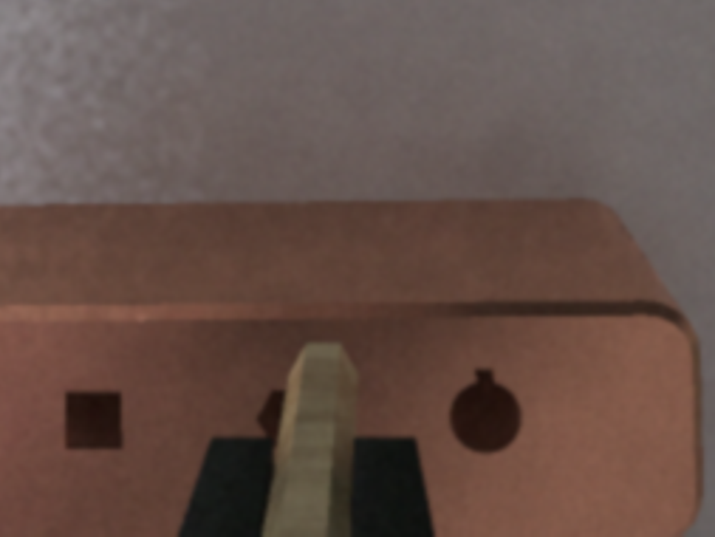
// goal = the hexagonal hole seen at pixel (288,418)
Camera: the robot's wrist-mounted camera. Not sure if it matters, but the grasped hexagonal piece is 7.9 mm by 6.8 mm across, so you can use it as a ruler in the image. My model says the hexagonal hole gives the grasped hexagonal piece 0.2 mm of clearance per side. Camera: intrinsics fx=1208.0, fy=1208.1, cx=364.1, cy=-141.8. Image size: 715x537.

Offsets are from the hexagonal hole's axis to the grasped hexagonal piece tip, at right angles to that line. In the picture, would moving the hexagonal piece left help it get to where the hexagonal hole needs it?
Yes
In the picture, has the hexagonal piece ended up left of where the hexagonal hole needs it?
No
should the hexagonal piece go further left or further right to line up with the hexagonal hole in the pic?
further left
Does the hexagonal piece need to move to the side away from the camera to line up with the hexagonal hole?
Yes
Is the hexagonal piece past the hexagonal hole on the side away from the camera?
No
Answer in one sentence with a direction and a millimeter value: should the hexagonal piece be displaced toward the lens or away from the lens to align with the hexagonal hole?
It should be displaced 12.5 mm away from the lens.
